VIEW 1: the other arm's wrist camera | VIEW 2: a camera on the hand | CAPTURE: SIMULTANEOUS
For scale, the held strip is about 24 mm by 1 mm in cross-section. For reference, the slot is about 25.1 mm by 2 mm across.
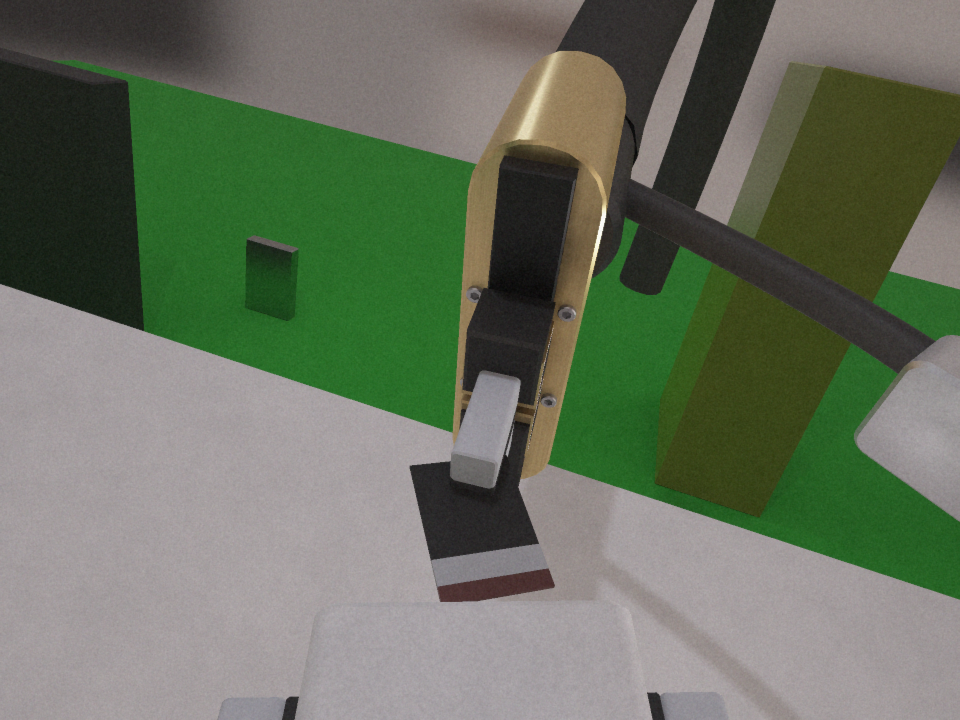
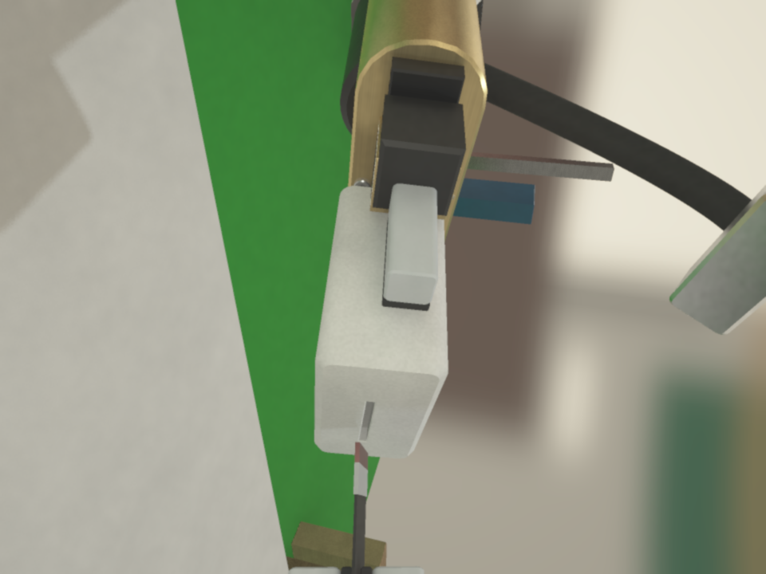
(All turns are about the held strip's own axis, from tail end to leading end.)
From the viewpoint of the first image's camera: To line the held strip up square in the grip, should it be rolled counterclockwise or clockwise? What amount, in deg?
counterclockwise, 5°
